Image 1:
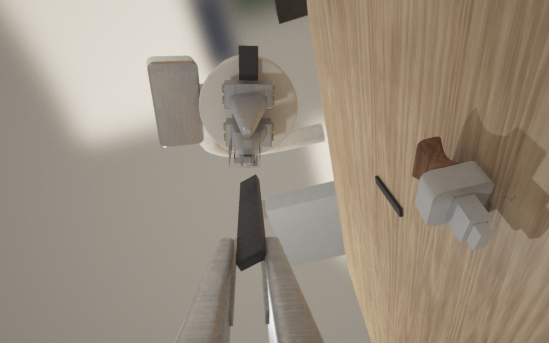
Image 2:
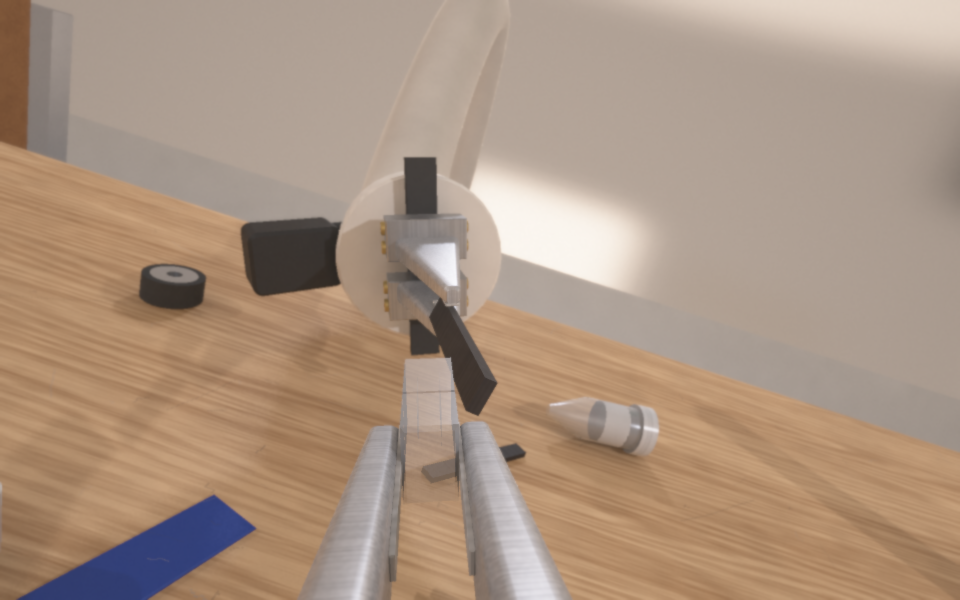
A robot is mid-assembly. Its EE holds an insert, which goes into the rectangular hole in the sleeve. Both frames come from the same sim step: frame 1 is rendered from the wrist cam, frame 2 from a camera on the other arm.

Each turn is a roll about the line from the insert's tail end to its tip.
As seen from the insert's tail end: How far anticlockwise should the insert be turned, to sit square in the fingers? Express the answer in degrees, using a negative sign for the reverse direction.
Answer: -29.3
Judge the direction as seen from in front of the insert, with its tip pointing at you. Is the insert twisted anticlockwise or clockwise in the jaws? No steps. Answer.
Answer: Clockwise
